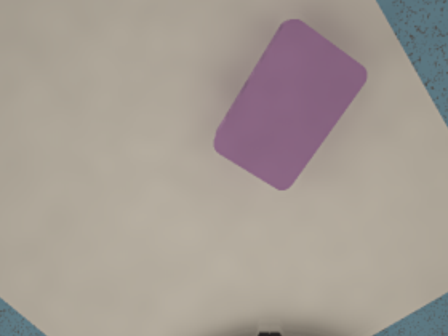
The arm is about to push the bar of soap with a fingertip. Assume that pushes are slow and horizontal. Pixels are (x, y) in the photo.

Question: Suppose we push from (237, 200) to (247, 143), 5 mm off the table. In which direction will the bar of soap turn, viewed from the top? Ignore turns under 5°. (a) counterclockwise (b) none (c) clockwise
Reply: c
